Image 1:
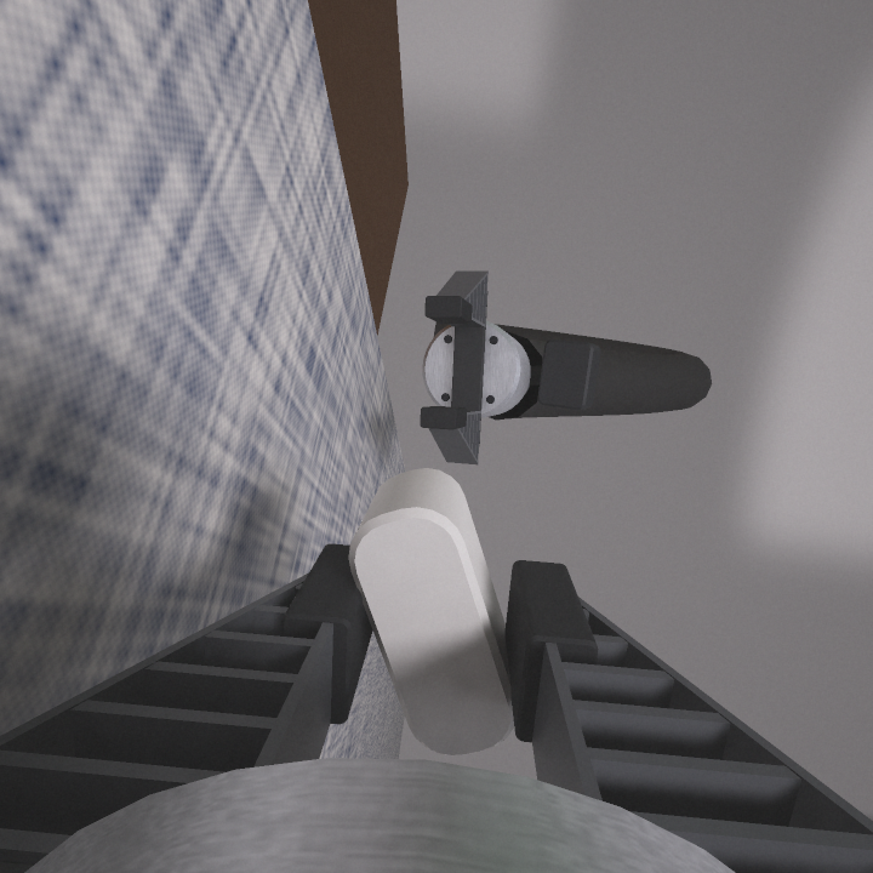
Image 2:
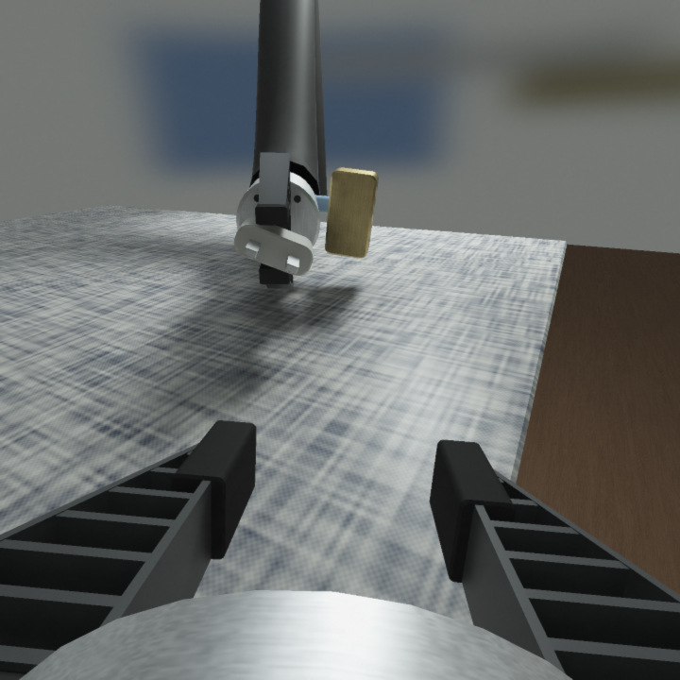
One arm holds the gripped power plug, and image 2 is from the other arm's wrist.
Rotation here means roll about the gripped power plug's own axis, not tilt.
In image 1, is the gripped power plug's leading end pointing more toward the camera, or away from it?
Away

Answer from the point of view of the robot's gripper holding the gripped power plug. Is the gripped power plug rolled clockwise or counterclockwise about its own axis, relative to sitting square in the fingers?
Counterclockwise

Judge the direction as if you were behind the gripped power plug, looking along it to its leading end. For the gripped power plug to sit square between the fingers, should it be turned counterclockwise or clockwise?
Clockwise
